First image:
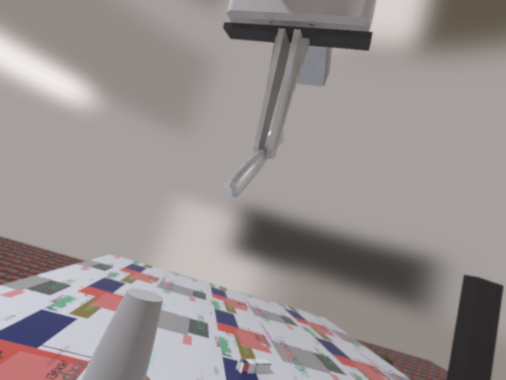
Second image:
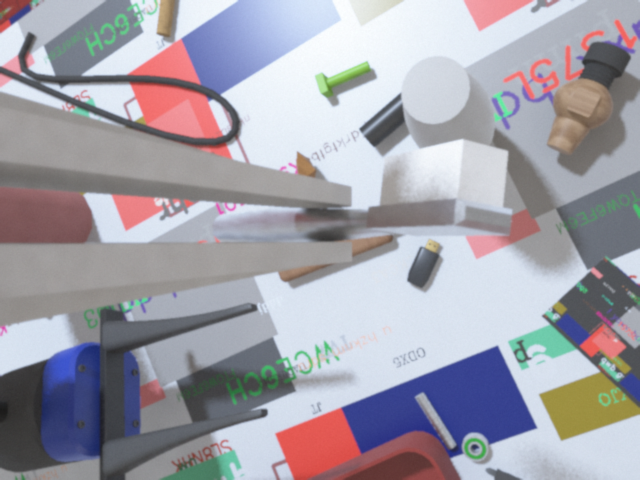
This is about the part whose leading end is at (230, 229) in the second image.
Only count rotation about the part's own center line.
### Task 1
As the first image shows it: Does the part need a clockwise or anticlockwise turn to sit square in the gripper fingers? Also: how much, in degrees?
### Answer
7.2° clockwise
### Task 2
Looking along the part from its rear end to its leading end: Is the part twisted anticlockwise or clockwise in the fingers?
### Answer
clockwise
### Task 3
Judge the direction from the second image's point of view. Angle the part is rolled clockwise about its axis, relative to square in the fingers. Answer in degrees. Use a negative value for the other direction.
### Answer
7.2
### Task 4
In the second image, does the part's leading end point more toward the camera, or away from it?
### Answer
away
